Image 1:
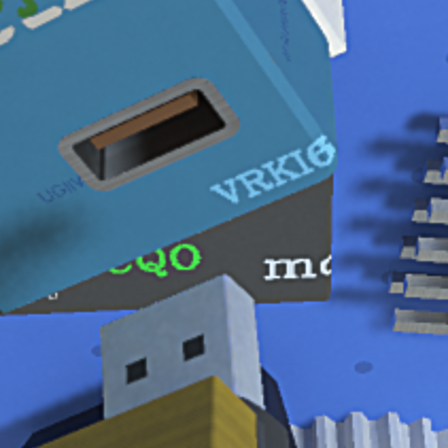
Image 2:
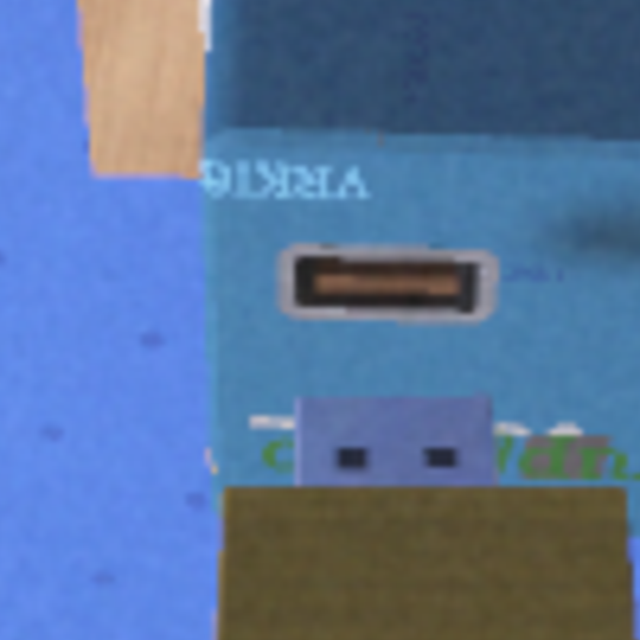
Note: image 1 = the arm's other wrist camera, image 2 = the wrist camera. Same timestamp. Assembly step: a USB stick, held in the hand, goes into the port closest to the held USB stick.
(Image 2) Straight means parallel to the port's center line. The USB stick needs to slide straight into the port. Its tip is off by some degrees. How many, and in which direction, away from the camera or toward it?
8 degrees, away from the camera.

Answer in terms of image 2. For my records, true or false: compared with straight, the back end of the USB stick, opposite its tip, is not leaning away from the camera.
True

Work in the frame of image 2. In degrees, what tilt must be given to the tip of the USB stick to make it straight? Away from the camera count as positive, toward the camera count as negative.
-8°

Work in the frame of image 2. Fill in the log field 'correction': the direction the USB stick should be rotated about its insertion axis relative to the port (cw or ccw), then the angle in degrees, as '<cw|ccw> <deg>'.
cw 2

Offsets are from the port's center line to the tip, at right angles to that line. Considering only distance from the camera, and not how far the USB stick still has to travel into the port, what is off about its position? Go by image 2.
It is too close to the camera
